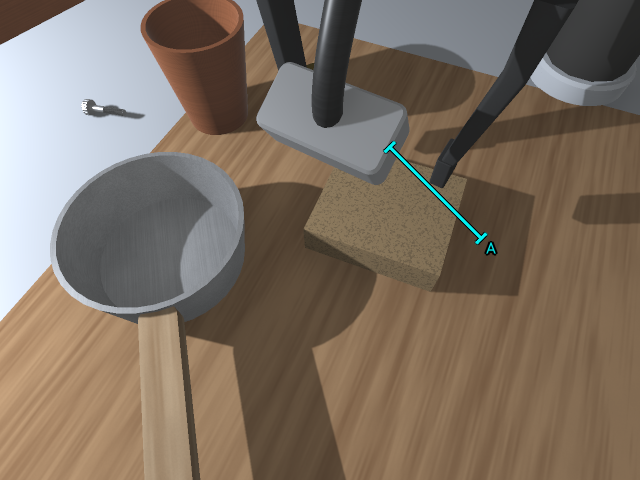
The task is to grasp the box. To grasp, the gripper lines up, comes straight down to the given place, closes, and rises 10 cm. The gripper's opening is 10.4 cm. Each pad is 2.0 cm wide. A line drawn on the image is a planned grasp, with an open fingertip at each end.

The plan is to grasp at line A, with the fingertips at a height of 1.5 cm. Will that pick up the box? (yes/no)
no
